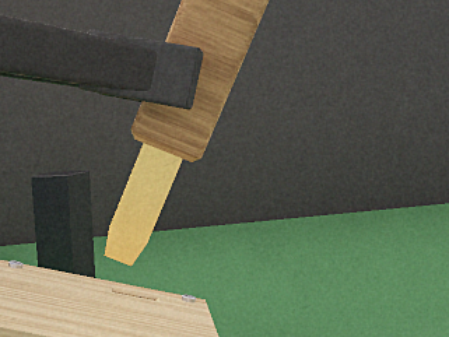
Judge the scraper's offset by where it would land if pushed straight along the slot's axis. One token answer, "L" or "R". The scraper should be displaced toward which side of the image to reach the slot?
R
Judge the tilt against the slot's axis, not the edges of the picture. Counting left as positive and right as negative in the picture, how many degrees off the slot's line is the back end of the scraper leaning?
-10.9°
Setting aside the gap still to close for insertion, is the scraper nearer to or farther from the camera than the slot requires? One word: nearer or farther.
farther
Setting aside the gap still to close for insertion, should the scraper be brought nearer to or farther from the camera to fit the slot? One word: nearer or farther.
nearer
